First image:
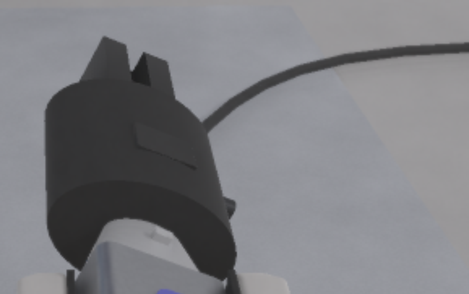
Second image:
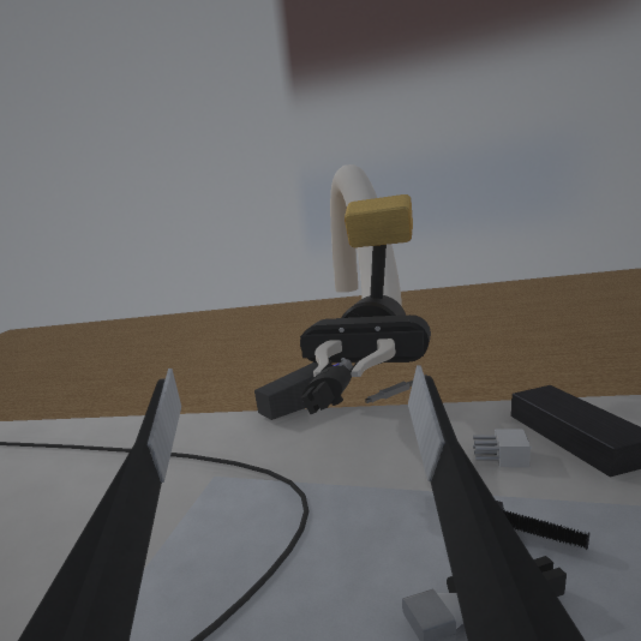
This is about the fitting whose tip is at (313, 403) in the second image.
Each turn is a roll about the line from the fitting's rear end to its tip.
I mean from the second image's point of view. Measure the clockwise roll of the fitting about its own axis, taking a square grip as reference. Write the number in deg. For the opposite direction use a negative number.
-24
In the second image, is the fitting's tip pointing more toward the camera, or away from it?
Toward
